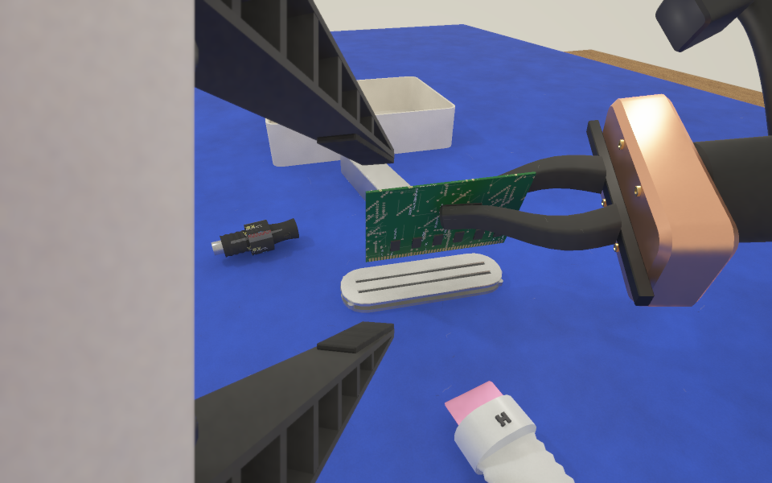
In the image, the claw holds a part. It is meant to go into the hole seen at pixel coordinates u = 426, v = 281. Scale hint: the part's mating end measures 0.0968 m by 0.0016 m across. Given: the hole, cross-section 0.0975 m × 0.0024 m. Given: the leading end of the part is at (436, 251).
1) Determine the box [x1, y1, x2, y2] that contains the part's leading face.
[369, 241, 500, 262]

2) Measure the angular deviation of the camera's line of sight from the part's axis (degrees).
37

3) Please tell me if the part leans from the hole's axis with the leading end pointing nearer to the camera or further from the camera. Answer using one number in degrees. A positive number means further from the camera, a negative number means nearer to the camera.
17

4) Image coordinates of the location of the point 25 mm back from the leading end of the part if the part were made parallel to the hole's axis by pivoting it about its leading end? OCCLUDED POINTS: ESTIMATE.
(439, 220)

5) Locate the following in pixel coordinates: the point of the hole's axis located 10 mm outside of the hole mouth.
(427, 270)

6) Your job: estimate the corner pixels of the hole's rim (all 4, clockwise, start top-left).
(360, 290), (487, 271), (489, 273), (361, 292)

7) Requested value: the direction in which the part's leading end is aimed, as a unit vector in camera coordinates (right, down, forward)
[-0.04, 0.60, 0.80]

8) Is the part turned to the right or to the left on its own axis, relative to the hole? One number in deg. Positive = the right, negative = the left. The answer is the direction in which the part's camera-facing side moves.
-1

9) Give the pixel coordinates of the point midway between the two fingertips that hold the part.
(440, 207)

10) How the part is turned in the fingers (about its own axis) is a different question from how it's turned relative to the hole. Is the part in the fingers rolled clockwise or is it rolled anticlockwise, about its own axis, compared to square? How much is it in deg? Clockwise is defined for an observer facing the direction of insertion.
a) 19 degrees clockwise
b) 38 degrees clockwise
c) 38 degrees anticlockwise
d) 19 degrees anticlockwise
d

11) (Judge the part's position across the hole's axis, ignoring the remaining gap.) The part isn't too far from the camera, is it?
Yes, it is.

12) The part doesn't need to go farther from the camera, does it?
No, it doesn't.

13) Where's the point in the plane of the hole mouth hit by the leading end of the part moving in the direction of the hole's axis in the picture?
(433, 279)

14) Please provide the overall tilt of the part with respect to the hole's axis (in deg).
17
